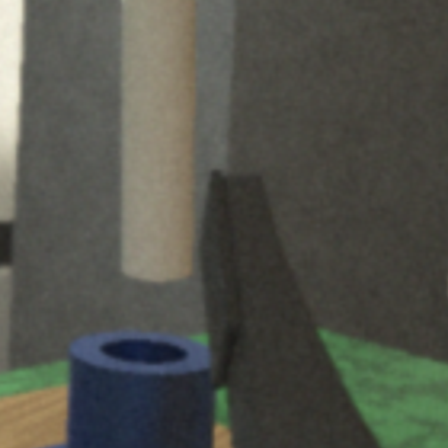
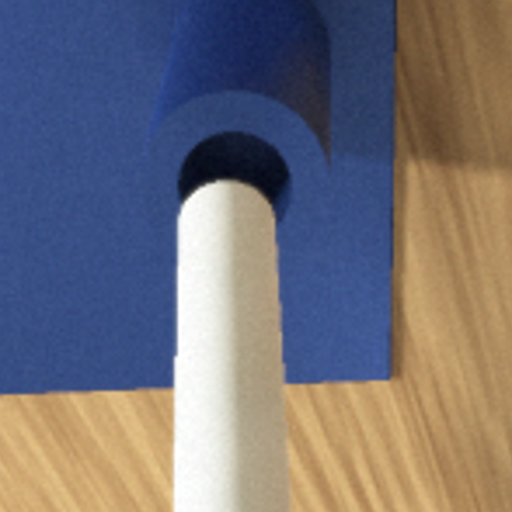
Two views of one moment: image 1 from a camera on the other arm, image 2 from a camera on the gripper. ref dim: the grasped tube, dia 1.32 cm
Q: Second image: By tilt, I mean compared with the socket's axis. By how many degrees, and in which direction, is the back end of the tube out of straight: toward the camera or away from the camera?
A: 6°, away from the camera

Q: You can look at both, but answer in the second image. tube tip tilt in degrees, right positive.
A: -5

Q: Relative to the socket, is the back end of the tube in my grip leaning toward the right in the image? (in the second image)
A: Yes

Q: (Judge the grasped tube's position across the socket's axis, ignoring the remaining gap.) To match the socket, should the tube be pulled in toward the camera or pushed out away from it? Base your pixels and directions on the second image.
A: Pushed out

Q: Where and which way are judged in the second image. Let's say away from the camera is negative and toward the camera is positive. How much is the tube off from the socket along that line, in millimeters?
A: +2.3 mm
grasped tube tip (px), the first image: [157, 269]
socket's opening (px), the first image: [144, 351]
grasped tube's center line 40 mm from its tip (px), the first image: [158, 60]
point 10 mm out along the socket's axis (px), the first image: [146, 299]
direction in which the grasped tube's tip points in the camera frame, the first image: [0.01, 0.98, 0.21]
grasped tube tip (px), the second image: [227, 224]
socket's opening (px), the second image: [235, 188]
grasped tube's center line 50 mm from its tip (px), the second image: [232, 485]
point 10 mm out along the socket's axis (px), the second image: [231, 221]
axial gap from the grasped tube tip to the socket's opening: 15.6 mm
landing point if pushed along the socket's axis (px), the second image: [233, 173]
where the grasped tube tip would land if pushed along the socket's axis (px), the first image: [153, 349]
